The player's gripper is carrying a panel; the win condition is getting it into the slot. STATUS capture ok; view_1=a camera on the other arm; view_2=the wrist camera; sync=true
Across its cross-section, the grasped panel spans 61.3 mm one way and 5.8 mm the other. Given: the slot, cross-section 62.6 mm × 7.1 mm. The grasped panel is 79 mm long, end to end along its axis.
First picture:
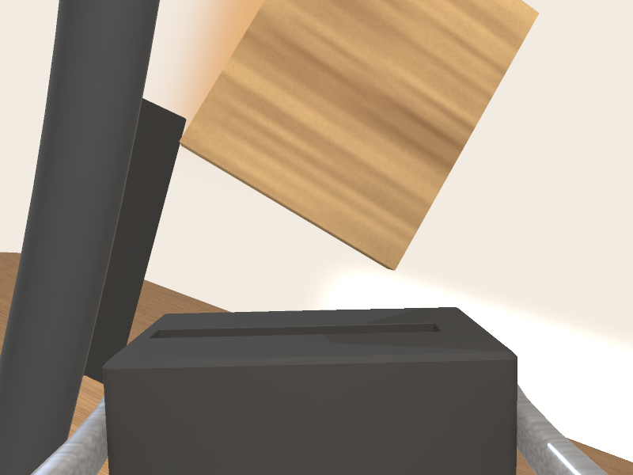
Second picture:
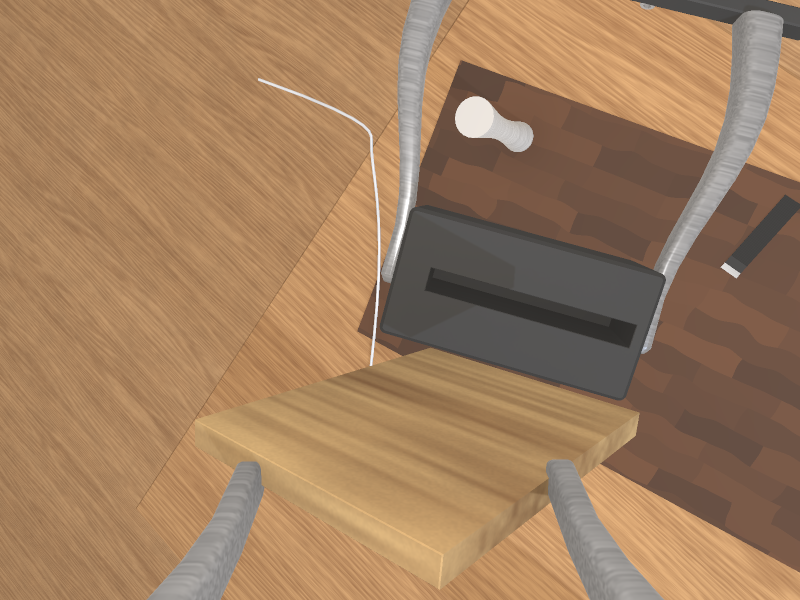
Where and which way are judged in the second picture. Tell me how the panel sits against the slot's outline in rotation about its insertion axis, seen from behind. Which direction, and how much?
Counterclockwise, 9 degrees
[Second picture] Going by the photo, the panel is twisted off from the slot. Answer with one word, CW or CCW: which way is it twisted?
CCW
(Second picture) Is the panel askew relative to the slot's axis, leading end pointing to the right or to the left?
Right
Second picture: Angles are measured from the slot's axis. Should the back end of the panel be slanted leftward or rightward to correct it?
It should be slanted rightward.
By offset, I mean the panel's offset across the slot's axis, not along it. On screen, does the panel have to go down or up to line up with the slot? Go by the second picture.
Up
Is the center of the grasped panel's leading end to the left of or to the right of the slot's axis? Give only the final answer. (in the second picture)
Left
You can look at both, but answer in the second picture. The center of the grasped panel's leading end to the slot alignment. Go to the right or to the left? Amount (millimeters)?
2.9 mm right
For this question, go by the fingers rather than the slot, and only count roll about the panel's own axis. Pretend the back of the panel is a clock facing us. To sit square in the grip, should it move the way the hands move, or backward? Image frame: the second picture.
It should move backward, 7°.
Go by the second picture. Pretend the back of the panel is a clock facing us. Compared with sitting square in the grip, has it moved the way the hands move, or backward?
It has moved the way the hands move, 7°.
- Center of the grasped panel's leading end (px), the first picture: (289, 209)
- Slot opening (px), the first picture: (295, 330)
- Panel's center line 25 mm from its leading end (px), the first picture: (339, 124)
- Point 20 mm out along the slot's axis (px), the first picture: (293, 239)
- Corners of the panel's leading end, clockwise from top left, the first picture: (178, 141), (394, 271), (387, 269), (180, 145)
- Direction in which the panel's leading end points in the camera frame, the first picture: [-0.50, 0.86, -0.07]
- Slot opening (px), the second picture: (529, 307)
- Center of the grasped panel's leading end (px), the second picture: (522, 386)
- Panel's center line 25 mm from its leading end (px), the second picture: (470, 411)
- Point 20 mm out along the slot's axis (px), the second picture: (534, 320)
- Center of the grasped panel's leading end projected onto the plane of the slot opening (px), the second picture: (517, 362)
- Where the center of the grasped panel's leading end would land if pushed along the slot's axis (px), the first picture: (292, 312)
